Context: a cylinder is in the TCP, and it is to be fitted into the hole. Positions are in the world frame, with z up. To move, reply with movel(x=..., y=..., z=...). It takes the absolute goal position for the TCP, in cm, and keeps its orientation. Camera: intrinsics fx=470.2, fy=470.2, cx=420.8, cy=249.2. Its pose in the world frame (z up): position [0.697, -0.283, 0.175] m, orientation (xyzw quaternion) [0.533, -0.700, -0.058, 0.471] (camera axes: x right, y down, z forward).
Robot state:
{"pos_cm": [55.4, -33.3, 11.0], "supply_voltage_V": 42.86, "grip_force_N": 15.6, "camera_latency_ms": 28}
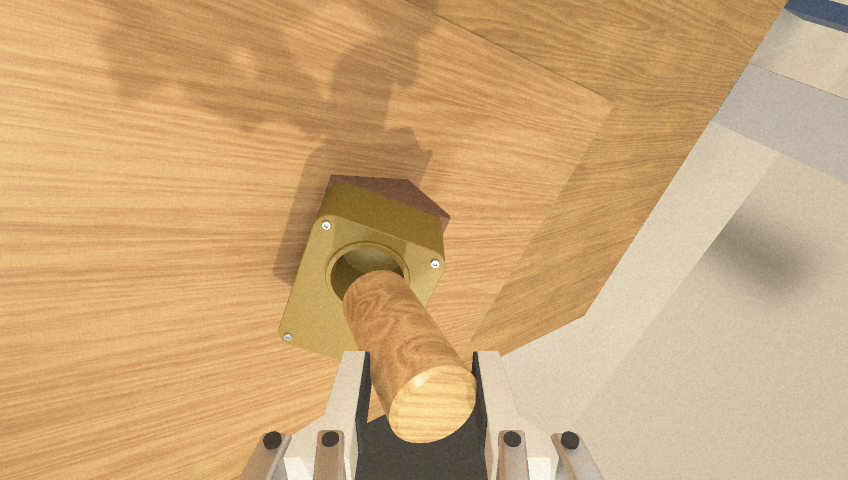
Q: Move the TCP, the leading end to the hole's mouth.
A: movel(x=54.9, y=-33.7, z=9.6)
